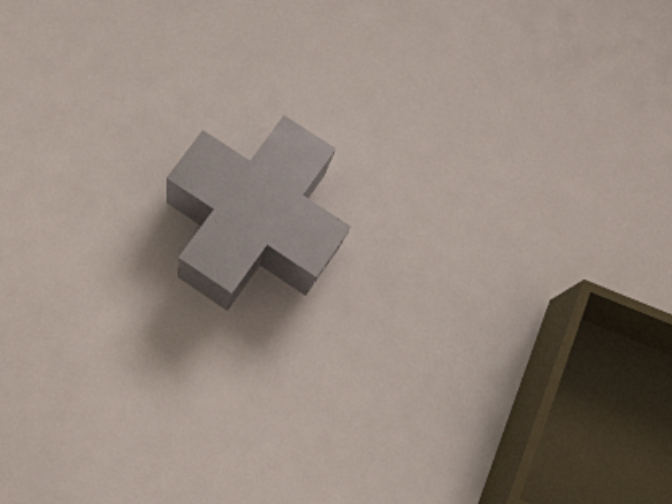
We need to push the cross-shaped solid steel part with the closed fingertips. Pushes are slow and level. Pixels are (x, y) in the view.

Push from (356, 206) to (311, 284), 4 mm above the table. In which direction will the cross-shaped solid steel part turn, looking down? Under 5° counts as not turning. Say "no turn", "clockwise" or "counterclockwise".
clockwise
